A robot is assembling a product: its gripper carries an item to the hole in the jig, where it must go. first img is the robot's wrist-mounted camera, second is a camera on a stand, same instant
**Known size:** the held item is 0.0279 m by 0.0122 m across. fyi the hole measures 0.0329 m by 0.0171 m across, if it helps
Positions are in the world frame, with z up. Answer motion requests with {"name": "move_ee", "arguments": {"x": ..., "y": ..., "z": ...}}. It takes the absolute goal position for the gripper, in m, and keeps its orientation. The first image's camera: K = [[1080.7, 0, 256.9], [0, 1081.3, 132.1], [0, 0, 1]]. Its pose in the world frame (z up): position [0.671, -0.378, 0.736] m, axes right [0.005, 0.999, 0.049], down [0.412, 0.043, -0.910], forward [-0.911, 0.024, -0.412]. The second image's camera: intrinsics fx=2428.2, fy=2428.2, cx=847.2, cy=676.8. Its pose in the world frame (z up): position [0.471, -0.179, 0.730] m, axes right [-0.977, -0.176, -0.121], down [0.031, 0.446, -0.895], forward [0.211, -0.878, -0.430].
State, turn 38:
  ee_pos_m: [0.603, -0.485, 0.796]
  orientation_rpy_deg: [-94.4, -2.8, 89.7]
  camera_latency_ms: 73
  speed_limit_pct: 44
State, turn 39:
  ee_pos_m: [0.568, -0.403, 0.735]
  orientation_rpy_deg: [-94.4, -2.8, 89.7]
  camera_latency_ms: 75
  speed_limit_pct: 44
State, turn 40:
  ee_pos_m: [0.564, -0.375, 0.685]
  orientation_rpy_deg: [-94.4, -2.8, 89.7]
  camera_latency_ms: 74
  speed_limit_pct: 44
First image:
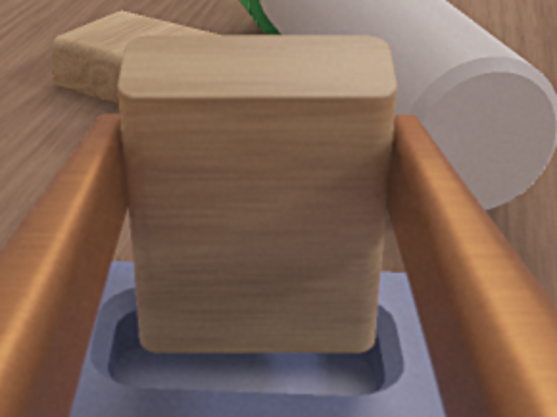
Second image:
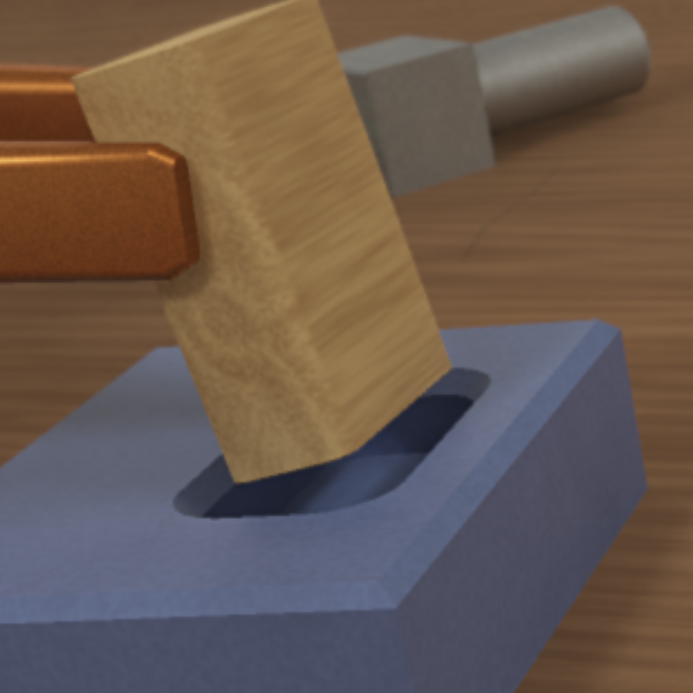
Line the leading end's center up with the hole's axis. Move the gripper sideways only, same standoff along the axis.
{"name": "move_ee", "arguments": {"x": 0.566, "y": -0.376, "z": 0.685}}
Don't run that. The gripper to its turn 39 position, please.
{"name": "move_ee", "arguments": {"x": 0.568, "y": -0.403, "z": 0.735}}
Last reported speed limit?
44%
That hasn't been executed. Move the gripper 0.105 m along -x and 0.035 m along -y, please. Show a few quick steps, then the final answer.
Now at [0.564, -0.375, 0.685]
Move by [-0.105, -0.035, 0.000]
x: 0.564 - 0.105 = 0.459
y: -0.375 - 0.035 = -0.410
z: 0.685 + 0.000 = 0.685
=> {"name": "move_ee", "arguments": {"x": 0.459, "y": -0.410, "z": 0.685}}
